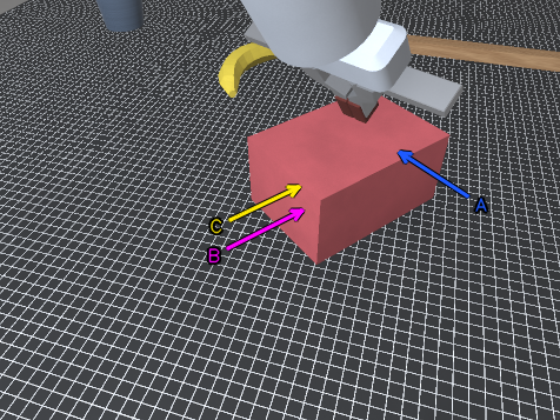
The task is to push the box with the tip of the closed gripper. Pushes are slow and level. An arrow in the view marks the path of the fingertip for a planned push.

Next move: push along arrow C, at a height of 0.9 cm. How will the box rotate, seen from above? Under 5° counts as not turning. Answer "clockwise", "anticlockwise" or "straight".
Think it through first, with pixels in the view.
The push goes from (230, 219) to (298, 187).
In the view, it goes mostly right.
The center of mass is at (344, 168). Projected to the push's height, it's at (342, 190).
The push's line passes above the center of mass.
Pushing right, above the center of mass, turns it clockwise.
Answer: clockwise
